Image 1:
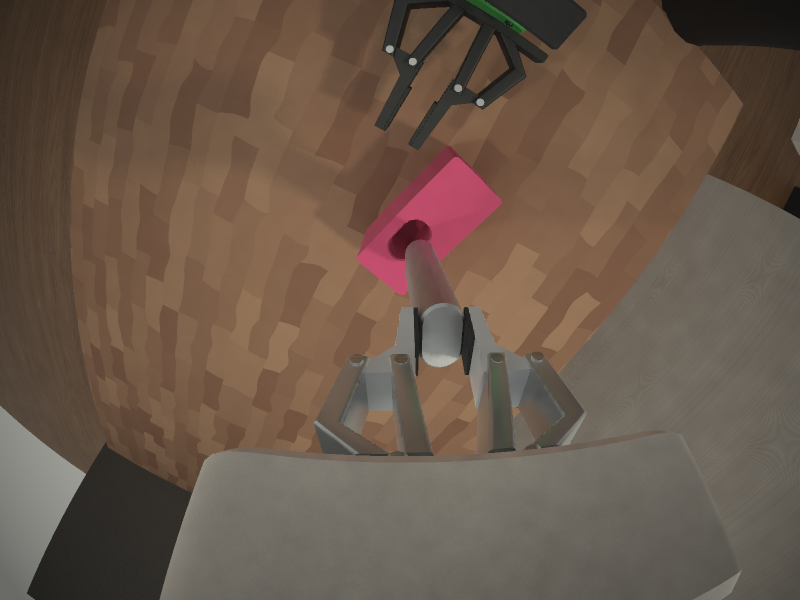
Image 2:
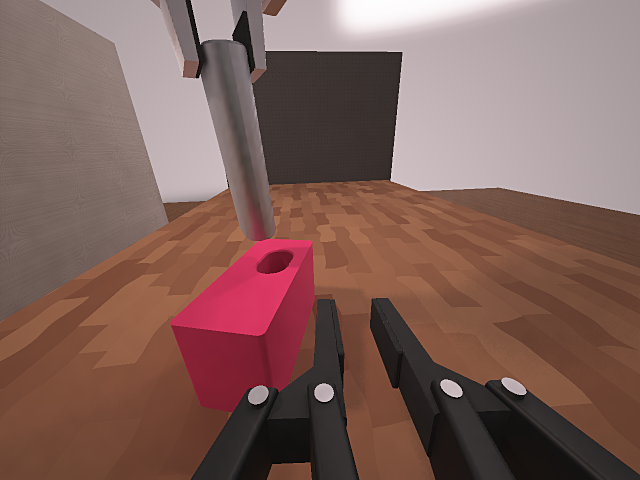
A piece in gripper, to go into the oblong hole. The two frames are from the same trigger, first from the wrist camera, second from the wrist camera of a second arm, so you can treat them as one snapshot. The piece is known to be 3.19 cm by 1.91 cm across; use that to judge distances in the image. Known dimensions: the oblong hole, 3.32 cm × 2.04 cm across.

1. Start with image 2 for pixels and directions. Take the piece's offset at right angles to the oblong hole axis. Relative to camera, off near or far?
Far
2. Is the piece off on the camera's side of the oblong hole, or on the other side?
the other side
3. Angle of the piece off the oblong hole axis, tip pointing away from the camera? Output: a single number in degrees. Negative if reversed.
7
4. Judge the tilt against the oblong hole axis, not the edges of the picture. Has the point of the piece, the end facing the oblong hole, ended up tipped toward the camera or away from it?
Away from it
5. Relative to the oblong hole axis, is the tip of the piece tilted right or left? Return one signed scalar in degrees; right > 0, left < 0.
3
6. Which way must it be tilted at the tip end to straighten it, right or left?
left
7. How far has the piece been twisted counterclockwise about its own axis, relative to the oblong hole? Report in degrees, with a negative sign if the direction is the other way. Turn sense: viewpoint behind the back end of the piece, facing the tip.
42
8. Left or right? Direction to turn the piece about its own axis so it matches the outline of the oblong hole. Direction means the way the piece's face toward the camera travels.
left
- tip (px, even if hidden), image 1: x=419, y=262
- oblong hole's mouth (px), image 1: x=409, y=240
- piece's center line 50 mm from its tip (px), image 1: x=429, y=295
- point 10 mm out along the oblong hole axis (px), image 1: x=409, y=246
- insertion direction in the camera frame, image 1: [0.03, -0.49, 0.87]
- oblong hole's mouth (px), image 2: x=275, y=260
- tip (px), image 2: x=258, y=230
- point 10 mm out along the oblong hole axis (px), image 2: x=273, y=247
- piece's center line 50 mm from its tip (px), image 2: x=240, y=149
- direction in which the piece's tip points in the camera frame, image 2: [0.05, 0.86, 0.51]
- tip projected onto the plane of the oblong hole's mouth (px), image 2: x=262, y=259
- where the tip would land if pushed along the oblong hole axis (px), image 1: x=419, y=249
